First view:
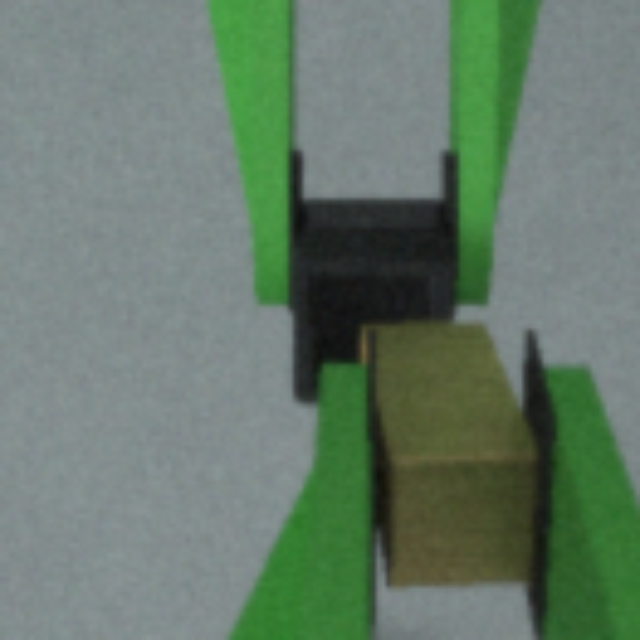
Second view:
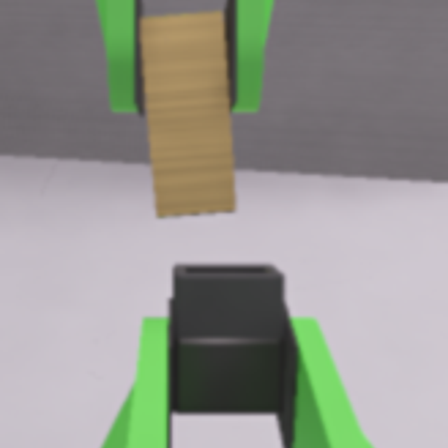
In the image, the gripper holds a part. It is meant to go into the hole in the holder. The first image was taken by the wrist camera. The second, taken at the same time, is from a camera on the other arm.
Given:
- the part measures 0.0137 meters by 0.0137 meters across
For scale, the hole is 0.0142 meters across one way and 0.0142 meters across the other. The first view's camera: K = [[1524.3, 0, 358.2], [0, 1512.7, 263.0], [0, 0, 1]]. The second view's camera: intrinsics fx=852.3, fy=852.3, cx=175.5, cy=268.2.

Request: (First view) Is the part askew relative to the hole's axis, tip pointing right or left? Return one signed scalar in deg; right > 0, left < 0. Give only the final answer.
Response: -5
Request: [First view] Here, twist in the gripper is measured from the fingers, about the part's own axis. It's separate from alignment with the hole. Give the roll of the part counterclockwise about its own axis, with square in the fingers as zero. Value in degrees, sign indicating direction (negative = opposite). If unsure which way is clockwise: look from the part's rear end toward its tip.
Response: 0
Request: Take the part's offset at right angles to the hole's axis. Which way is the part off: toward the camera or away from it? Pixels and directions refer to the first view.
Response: Away from the camera, 2 mm.
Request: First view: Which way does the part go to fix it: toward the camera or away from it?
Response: Toward the camera, 2 mm.
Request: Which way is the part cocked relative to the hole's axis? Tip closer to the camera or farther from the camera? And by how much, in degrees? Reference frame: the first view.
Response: 0 deg
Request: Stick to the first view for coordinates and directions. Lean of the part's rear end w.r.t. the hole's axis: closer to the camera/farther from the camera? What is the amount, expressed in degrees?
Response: 0 deg
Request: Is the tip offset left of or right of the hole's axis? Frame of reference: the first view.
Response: right
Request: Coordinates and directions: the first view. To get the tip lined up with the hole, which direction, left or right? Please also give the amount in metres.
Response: left, 0.005 m
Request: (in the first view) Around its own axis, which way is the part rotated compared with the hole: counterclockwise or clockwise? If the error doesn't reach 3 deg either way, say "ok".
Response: ok
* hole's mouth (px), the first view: [372, 334]
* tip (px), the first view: [421, 378]
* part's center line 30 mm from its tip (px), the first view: [458, 506]
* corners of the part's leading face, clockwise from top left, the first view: [360, 323], [483, 320], [480, 431], [360, 434]
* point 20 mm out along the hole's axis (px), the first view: [373, 406]
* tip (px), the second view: [195, 213]
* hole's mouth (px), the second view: [226, 268]
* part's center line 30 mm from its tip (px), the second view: [182, 40]
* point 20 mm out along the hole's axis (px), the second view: [227, 154]
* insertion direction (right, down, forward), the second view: [0.00, 0.99, 0.10]
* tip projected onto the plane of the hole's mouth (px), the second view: [195, 268]
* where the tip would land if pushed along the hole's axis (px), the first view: [418, 344]
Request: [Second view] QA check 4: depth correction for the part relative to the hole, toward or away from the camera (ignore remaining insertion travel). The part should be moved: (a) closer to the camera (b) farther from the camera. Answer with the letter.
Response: a
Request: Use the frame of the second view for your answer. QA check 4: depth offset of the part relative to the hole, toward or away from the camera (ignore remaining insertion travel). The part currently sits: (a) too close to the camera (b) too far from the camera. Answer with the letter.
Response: b
